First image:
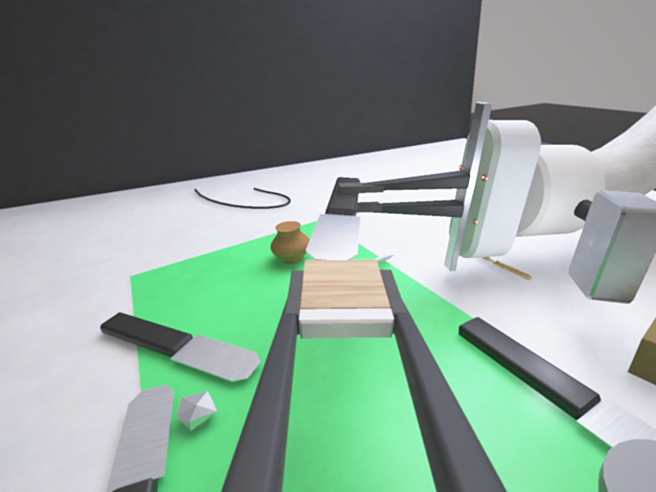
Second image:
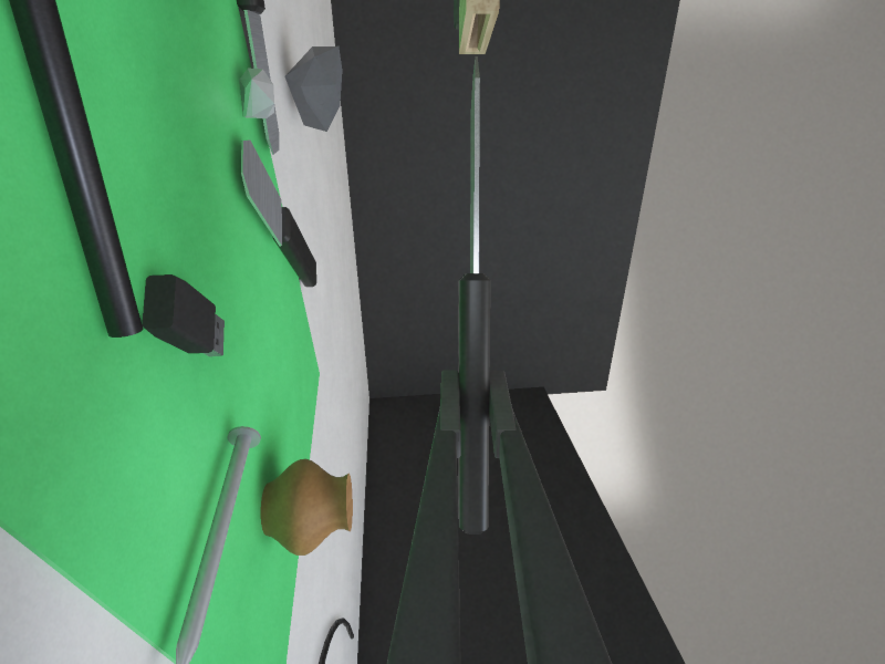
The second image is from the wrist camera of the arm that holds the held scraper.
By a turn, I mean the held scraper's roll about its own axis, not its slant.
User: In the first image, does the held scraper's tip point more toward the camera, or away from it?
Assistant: Toward
